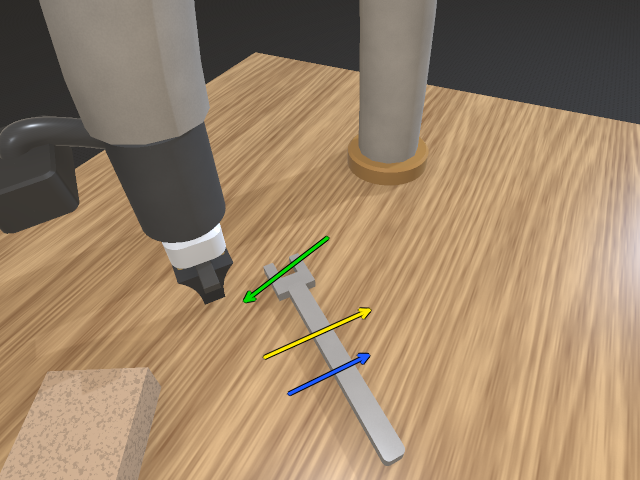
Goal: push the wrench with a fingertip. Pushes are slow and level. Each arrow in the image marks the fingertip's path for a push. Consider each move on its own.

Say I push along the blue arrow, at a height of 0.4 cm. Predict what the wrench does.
It slides, and turns counterclockwise by about 25° (seen from above).

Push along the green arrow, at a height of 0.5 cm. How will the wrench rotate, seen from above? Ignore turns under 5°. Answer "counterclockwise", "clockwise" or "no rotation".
counterclockwise
